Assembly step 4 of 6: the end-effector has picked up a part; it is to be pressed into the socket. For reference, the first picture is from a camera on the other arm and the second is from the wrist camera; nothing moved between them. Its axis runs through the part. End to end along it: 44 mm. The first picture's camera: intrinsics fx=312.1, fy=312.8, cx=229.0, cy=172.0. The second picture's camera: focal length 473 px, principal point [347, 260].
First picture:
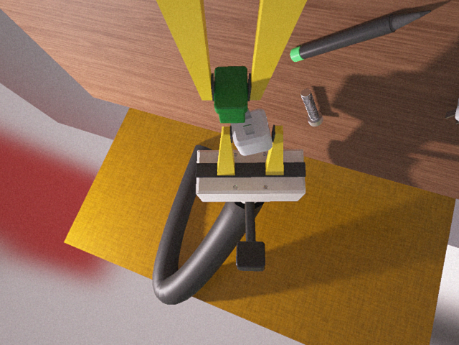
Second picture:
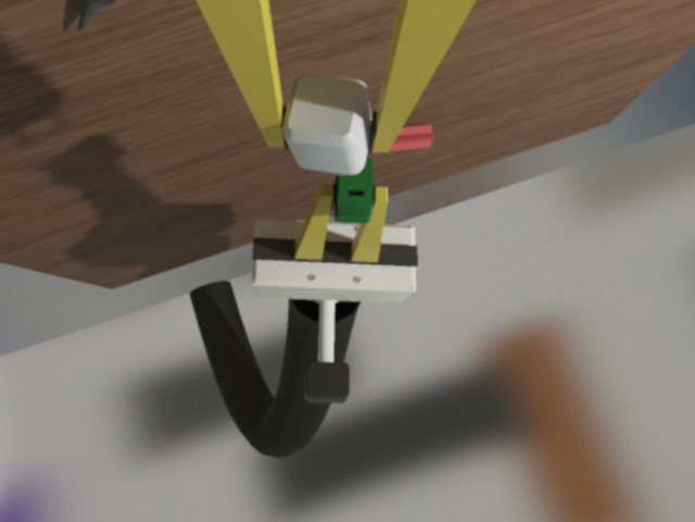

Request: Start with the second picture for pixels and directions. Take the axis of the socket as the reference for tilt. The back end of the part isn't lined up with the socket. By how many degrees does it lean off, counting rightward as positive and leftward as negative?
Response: -10°
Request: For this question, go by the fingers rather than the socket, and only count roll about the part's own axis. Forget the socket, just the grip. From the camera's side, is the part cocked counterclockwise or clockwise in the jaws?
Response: clockwise
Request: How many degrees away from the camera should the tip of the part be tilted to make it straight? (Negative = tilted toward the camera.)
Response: -2°
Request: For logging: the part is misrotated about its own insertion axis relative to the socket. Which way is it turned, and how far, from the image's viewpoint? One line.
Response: clockwise 10 degrees
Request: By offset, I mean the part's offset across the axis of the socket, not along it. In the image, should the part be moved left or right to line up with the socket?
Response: Right
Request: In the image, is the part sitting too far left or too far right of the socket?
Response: Left
